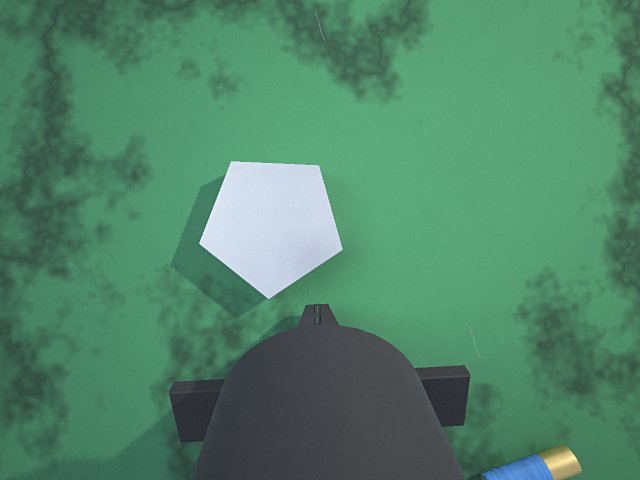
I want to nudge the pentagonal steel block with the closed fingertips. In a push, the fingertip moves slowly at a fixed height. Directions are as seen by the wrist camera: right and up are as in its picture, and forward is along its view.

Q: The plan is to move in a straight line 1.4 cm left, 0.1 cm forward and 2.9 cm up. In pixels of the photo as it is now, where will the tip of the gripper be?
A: (292, 259)

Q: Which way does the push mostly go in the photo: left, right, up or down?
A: up

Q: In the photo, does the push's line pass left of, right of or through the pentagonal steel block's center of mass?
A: Through it

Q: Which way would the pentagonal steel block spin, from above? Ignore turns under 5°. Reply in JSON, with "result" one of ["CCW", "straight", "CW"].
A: {"result": "straight"}

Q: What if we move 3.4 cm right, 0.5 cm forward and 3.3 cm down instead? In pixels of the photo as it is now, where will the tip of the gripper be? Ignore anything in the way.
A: (375, 366)

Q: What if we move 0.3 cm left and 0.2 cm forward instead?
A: (312, 309)
